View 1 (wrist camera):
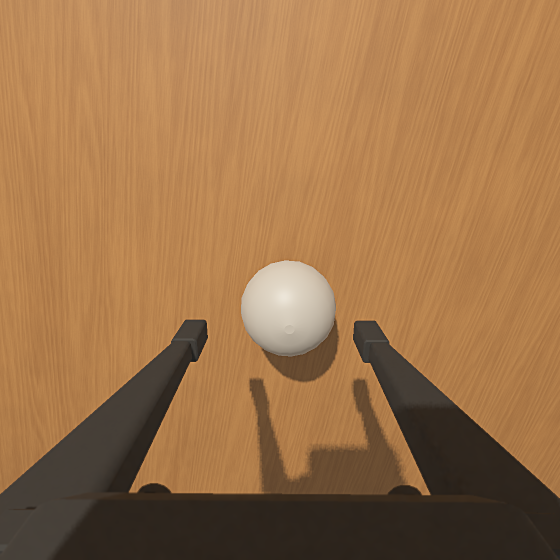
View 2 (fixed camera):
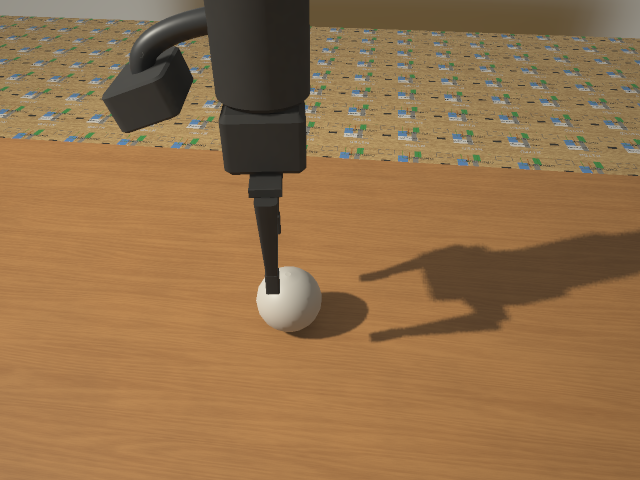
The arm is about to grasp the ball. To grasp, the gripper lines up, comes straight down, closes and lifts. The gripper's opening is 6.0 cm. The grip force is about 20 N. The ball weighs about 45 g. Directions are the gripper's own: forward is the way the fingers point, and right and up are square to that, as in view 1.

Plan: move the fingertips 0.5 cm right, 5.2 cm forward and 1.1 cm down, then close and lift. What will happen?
It's held firmly, and lifts cleanly.

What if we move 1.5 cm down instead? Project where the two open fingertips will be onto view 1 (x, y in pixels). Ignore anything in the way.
[209, 361] and [350, 361]

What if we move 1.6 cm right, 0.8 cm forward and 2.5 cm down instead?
[249, 370] and [379, 371]

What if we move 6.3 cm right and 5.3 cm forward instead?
[338, 287] and [443, 287]

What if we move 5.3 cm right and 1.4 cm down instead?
[334, 360] and [476, 361]
